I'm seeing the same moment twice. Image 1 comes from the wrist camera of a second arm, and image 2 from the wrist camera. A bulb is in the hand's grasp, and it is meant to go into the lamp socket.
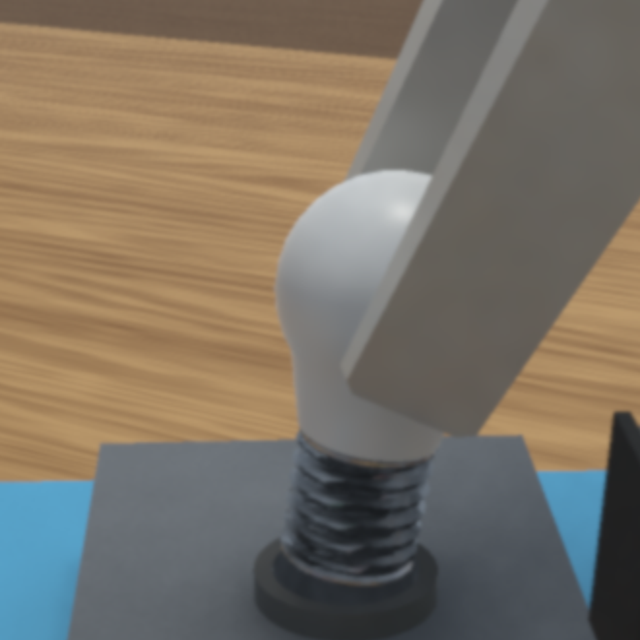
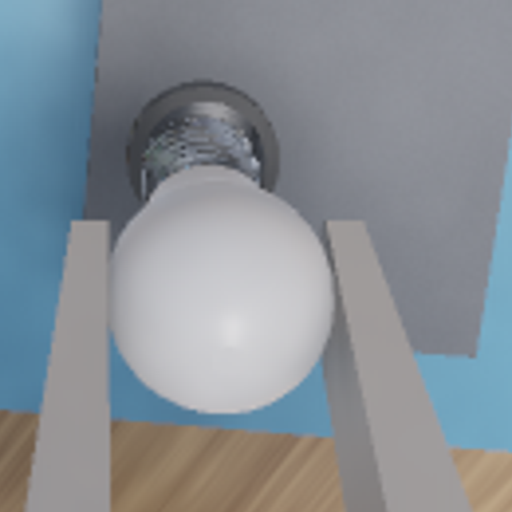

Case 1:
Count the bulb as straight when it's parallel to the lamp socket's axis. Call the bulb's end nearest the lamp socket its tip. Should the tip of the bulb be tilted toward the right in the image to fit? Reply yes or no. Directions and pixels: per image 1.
yes
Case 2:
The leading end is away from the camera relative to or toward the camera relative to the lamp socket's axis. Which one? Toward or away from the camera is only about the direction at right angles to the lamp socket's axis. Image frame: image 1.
Toward
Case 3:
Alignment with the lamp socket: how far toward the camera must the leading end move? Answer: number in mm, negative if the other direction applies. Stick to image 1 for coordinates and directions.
-1.0
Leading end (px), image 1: (346,555)
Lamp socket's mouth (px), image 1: (345,567)
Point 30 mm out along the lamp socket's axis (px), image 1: (347,342)
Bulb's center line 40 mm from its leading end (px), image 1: (401,246)
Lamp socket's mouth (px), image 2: (203,161)
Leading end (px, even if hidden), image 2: (197,165)
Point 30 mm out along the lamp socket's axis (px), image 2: (223,234)
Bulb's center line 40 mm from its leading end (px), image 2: (222,319)
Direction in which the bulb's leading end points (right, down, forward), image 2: [0.02, -0.34, 0.94]
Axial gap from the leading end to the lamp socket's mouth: 2.2 mm
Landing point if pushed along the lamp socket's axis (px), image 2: (196,161)
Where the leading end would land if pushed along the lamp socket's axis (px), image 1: (346,571)
